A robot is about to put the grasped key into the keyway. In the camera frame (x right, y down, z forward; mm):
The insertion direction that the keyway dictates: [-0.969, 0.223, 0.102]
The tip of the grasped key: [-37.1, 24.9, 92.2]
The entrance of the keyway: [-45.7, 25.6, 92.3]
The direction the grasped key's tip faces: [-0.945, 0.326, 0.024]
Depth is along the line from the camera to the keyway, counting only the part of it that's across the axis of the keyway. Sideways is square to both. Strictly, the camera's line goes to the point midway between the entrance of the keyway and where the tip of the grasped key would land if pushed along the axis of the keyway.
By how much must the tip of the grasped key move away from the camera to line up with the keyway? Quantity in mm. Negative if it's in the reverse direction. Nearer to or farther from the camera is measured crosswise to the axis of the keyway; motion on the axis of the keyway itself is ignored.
-0.9
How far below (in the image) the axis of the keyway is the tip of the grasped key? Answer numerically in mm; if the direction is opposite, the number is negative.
1.1
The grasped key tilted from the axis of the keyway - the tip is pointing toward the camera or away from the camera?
toward
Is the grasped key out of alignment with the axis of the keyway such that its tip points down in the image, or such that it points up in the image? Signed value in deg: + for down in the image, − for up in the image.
7
